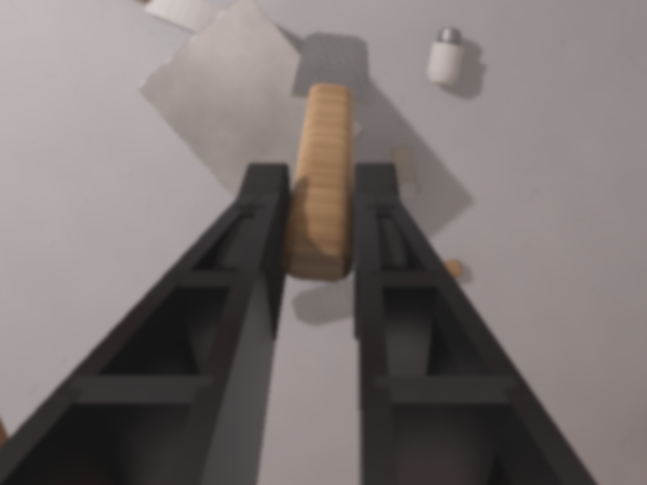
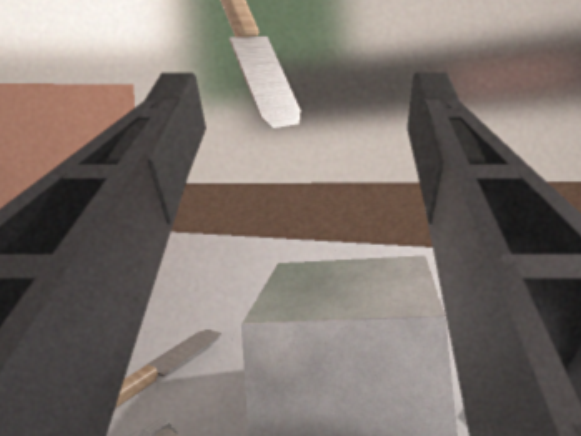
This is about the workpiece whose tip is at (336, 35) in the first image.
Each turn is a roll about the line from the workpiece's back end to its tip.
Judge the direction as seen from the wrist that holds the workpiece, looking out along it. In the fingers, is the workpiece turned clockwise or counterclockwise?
clockwise
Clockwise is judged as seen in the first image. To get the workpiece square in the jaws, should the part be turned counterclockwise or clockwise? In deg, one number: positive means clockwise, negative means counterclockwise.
-6
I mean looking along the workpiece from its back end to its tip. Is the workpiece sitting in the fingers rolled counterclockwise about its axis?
no
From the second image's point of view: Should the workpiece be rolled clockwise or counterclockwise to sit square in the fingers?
clockwise
